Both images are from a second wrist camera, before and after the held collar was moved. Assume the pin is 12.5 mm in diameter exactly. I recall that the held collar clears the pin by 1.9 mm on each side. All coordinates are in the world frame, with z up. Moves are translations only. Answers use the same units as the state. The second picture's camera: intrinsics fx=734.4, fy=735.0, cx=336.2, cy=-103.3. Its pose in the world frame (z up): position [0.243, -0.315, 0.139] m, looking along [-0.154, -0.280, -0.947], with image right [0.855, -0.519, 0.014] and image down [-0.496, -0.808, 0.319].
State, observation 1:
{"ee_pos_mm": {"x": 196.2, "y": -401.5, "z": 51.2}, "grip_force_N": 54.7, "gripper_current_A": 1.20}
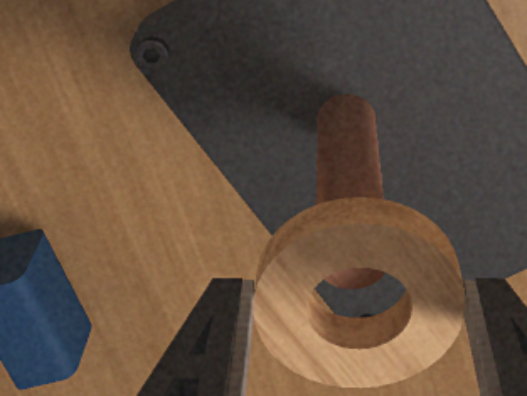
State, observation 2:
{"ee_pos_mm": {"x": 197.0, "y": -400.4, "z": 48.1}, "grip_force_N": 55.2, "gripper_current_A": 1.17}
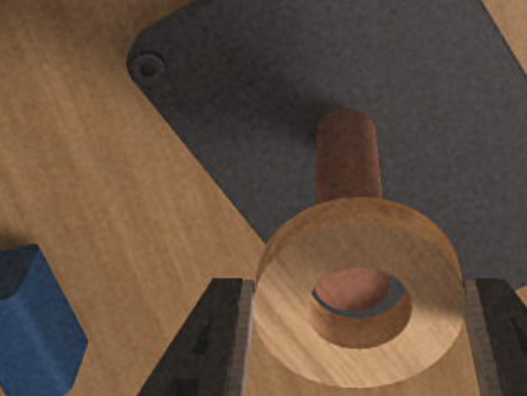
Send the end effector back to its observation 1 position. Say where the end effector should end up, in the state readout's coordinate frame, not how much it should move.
{"x": 196.2, "y": -401.5, "z": 51.2}

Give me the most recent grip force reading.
55.2 N

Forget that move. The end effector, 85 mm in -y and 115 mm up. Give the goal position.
{"x": 197.0, "y": -485.4, "z": 163.1}
